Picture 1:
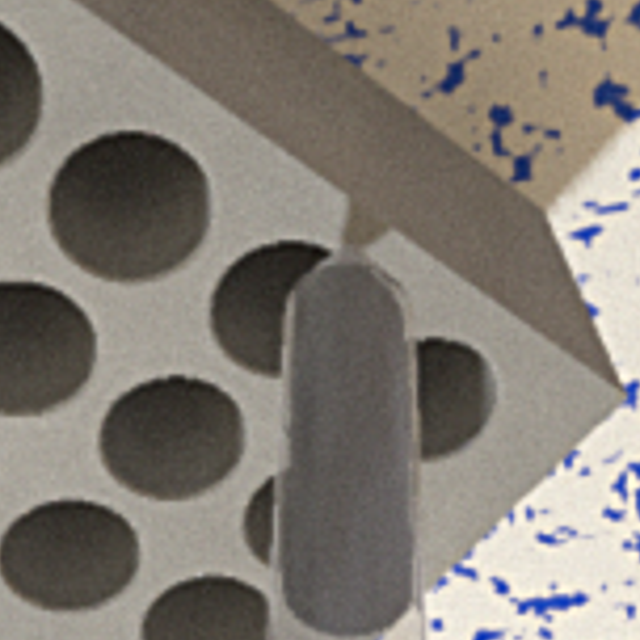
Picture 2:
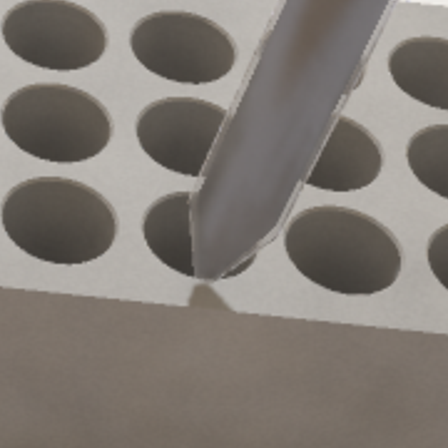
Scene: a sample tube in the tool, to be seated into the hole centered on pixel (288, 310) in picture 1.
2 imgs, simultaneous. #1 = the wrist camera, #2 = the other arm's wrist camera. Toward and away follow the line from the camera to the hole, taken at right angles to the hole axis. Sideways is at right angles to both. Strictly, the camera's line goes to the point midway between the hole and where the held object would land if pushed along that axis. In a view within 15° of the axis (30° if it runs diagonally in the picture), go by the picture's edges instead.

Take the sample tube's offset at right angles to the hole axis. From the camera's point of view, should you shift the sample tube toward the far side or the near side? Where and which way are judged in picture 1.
The far side

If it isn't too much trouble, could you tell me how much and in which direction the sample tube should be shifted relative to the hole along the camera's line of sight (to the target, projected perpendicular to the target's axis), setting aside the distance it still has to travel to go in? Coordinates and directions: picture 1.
5.8 mm away from the camera

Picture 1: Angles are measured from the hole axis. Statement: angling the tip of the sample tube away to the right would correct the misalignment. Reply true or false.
false

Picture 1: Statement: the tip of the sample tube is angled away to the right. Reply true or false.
true

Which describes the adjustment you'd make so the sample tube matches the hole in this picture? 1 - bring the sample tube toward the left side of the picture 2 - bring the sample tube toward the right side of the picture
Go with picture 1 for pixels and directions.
1

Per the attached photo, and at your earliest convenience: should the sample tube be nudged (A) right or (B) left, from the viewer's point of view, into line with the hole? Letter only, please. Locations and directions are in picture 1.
B

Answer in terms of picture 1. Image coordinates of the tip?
(349,258)

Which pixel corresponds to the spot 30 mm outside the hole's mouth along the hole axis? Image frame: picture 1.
(322,464)

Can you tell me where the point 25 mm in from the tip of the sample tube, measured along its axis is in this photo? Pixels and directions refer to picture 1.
(349,387)

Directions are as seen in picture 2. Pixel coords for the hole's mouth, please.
(201,234)

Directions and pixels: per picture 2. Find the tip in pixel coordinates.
(205,275)

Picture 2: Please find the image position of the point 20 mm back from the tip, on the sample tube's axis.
(254,173)

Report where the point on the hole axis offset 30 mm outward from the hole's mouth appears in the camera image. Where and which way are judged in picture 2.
(255,90)

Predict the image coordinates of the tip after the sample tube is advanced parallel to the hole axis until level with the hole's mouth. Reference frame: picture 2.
(202,282)

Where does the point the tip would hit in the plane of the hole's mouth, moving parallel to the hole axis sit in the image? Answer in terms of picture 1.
(347,250)

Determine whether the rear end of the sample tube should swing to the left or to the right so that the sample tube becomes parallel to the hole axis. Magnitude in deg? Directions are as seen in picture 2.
4° left

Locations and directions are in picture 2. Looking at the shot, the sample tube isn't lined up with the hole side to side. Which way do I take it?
Left

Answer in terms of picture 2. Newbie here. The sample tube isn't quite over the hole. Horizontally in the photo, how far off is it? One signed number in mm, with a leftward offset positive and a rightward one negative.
-2.7 mm
